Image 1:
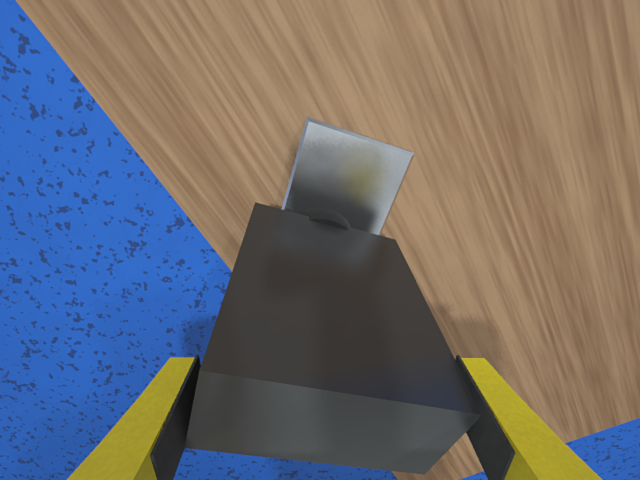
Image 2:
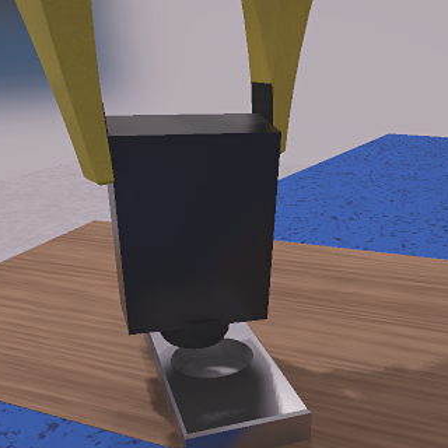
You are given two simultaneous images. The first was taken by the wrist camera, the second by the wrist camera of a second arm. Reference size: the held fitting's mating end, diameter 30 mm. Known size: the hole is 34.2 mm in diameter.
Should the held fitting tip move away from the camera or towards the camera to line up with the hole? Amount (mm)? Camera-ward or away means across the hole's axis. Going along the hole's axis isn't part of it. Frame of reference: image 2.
towards, 11 mm
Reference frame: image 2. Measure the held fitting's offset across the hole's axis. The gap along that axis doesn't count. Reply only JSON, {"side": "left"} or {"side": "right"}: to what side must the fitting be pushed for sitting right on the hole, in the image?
{"side": "right"}
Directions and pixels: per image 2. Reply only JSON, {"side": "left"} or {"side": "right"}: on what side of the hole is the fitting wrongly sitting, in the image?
{"side": "left"}
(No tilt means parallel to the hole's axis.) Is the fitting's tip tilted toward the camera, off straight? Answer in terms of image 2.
No.
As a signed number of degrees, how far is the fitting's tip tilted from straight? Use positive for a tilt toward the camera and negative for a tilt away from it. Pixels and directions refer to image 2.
-5.4°
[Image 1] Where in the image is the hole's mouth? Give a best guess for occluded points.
(318, 257)
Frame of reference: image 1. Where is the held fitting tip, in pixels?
(317, 236)
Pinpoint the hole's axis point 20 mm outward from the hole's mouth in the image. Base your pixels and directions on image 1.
(319, 279)
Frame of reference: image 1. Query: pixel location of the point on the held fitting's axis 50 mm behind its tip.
(323, 323)
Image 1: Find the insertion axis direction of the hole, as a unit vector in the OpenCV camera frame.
[-0.02, -0.40, 0.92]
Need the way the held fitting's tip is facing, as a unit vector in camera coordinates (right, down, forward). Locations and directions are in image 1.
[-0.04, -0.51, 0.86]
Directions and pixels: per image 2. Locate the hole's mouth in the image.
(212, 356)
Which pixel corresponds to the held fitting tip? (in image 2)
(193, 331)
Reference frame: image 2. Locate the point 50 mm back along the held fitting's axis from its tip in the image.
(191, 213)
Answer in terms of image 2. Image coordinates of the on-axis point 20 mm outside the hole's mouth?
(208, 311)
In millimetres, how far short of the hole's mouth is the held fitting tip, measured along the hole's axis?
7 mm
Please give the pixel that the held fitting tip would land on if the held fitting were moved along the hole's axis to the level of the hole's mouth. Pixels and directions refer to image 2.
(195, 345)
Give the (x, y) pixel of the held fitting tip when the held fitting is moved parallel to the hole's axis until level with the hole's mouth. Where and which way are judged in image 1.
(317, 231)
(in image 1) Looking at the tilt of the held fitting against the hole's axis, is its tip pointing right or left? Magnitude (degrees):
left, 1.1°
